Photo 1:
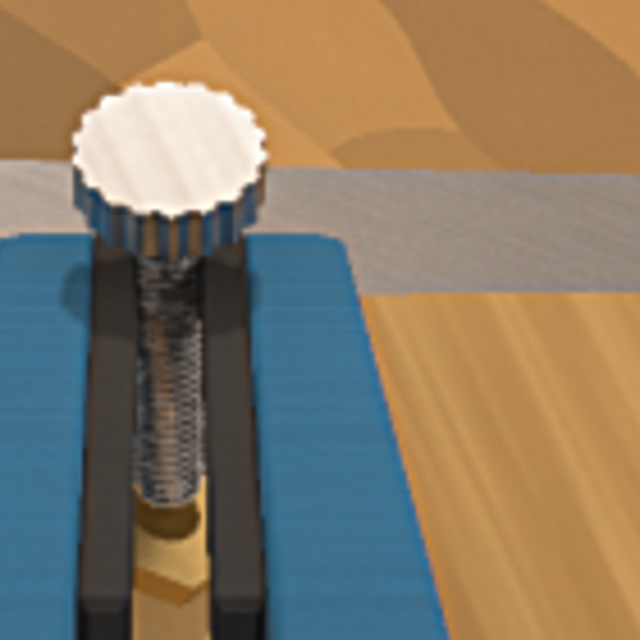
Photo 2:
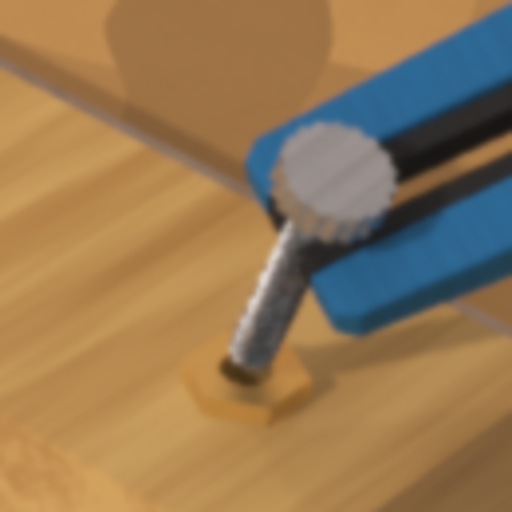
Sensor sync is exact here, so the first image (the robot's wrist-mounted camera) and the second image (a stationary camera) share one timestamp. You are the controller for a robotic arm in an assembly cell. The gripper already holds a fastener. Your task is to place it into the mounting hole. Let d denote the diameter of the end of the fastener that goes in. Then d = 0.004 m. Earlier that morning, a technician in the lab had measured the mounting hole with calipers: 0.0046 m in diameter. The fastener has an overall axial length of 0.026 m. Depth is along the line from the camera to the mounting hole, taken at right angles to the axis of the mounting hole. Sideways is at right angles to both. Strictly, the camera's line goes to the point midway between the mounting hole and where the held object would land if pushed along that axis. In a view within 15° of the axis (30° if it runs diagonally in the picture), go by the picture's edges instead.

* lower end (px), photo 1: (168, 481)
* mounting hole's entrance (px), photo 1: (162, 507)
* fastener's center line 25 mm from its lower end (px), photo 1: (169, 155)
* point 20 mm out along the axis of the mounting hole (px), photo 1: (306, 277)
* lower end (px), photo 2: (251, 351)
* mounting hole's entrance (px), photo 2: (246, 369)
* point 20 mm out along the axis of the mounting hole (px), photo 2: (265, 169)
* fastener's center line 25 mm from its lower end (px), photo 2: (336, 175)
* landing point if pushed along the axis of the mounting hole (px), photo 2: (249, 372)
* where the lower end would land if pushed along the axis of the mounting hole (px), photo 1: (153, 505)
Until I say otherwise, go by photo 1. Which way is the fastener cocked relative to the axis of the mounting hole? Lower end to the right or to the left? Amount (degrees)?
right, 20°
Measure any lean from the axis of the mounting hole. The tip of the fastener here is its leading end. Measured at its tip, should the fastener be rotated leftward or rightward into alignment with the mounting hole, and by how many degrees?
Leftward, 20°
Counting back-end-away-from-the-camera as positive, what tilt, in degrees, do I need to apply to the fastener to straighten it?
9 degrees
